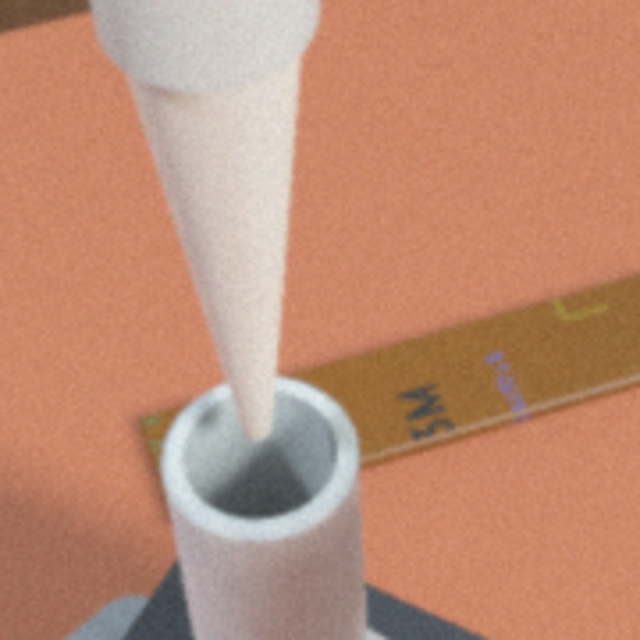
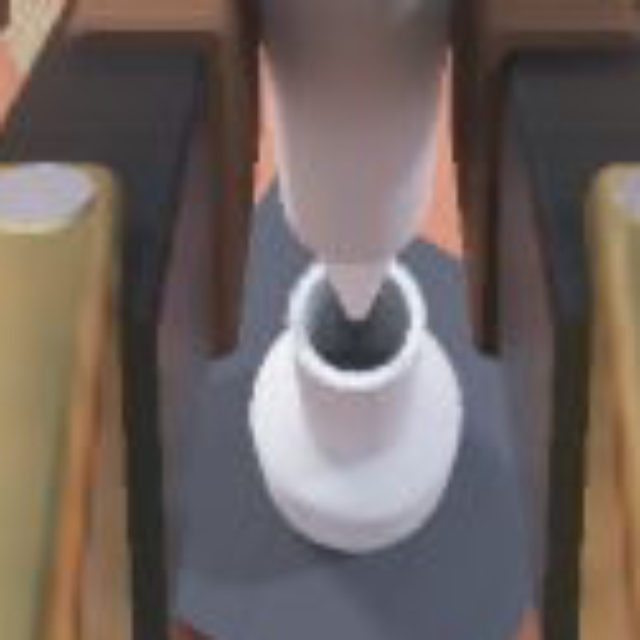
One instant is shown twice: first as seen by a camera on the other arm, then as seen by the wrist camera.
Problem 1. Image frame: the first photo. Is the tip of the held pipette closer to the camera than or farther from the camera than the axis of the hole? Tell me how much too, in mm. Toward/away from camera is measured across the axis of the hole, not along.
0.0 mm
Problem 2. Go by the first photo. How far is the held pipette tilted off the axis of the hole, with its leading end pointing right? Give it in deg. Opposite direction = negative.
0
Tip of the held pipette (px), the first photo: [257, 428]
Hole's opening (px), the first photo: [259, 453]
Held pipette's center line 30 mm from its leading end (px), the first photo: [224, 159]
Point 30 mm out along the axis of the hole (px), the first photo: [228, 195]
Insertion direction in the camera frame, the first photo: [0.01, 0.63, 0.78]
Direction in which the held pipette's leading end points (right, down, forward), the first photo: [0.01, 0.63, 0.78]
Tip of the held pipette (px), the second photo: [356, 310]
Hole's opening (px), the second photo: [356, 317]
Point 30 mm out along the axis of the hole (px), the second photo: [356, 240]
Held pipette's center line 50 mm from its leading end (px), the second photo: [356, 162]
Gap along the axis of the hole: 3.4 mm
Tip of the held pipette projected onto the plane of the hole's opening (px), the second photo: [356, 317]
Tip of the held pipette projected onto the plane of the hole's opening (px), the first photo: [260, 453]
